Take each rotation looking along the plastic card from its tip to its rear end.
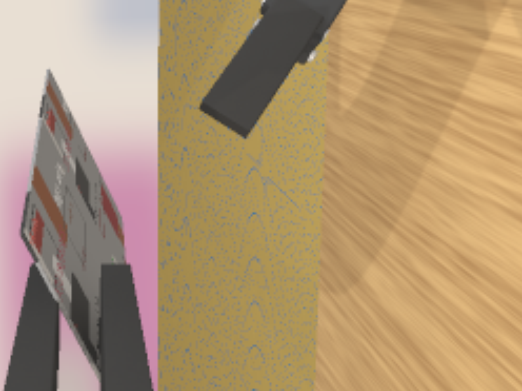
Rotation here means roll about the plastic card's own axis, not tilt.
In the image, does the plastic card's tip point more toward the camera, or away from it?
Away
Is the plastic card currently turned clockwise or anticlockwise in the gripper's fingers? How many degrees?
25 degrees clockwise
